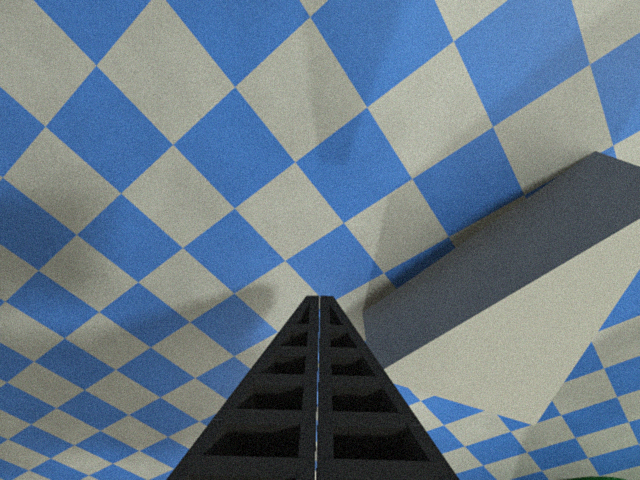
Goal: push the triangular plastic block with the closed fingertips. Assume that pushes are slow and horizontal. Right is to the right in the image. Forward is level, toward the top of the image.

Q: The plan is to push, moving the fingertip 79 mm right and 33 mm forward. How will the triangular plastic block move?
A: It slides, and turns clockwise by about 10° (seen from above).
